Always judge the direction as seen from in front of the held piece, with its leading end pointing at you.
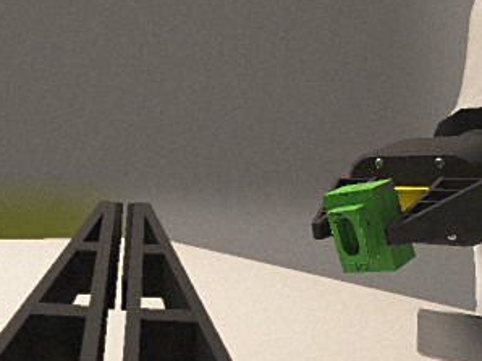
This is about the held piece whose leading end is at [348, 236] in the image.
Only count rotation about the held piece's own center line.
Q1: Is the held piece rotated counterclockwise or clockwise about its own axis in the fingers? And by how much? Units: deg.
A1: Counterclockwise, 9 degrees
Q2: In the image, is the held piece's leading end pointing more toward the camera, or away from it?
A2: Toward
